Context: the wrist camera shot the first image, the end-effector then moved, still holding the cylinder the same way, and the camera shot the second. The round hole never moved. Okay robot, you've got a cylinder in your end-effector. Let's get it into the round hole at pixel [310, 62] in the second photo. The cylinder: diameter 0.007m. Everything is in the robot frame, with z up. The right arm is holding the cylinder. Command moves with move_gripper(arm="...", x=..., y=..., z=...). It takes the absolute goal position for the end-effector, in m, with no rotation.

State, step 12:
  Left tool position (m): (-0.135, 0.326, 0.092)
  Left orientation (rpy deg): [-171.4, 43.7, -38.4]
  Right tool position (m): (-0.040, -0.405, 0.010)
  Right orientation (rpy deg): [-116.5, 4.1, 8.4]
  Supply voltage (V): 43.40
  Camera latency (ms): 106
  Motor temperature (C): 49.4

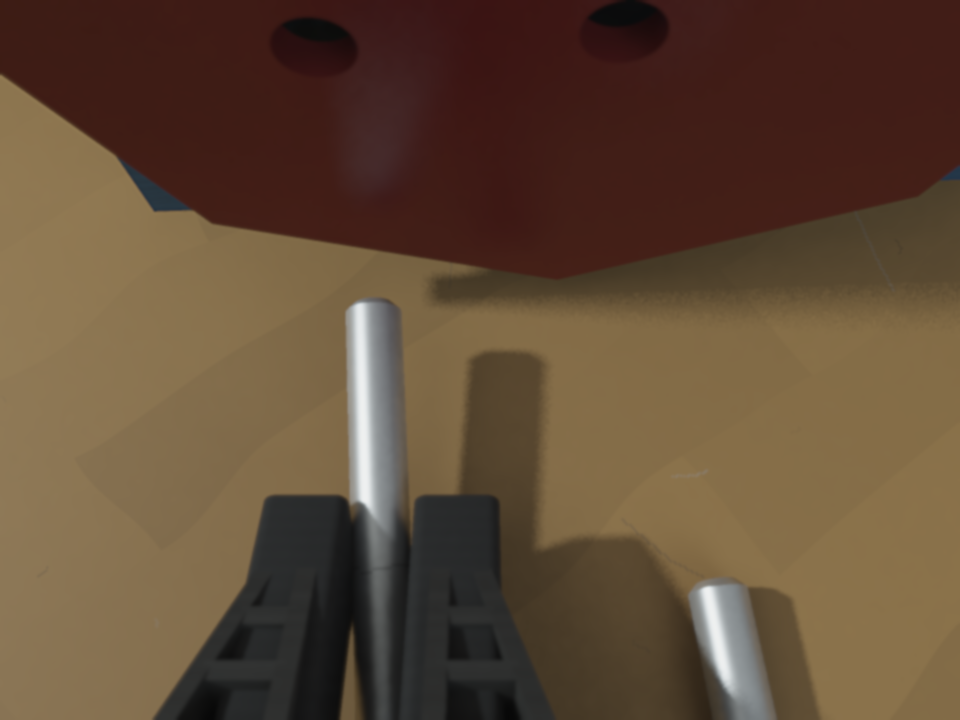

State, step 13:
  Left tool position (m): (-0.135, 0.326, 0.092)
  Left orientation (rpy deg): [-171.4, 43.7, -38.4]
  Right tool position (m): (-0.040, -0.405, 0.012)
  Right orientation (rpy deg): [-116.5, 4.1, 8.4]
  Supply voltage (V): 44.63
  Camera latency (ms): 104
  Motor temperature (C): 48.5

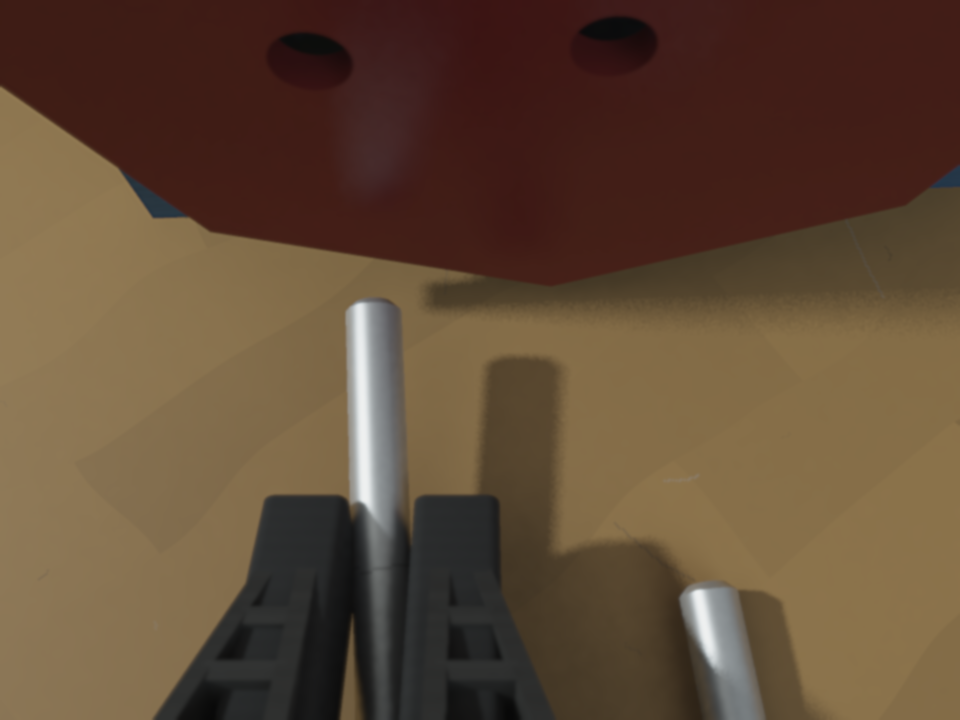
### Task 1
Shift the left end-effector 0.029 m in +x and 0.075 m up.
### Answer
move_gripper(arm="left", x=-0.106, y=0.326, z=0.167)
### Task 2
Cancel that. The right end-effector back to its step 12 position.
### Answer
move_gripper(arm="right", x=-0.040, y=-0.405, z=0.010)
